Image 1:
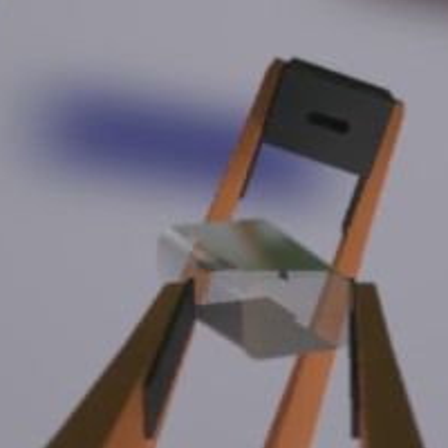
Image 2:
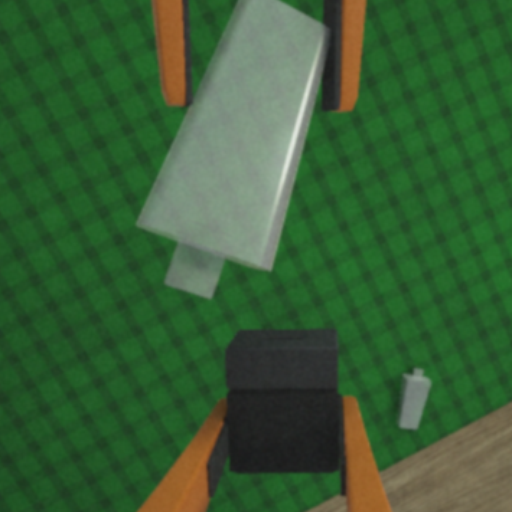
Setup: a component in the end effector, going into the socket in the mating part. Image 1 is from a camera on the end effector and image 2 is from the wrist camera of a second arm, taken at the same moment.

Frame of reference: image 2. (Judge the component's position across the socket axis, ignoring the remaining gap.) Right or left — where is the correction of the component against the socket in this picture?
Right

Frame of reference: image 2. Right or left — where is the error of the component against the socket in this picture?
Left

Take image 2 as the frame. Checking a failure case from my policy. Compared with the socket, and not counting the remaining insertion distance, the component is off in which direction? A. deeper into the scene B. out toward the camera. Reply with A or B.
B

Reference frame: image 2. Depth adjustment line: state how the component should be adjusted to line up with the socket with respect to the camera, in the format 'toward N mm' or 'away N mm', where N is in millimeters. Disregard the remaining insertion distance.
away 22.5 mm

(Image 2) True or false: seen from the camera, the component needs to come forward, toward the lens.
False

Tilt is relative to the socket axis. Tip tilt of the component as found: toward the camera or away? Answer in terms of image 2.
As found, the tip is tilted 9° toward the camera.

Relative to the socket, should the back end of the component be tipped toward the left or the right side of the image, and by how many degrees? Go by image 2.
Toward the left side, 21 degrees

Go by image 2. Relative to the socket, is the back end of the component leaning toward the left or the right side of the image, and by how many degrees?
Toward the right side, 21 degrees

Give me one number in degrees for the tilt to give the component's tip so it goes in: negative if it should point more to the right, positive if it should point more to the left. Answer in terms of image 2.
-21°
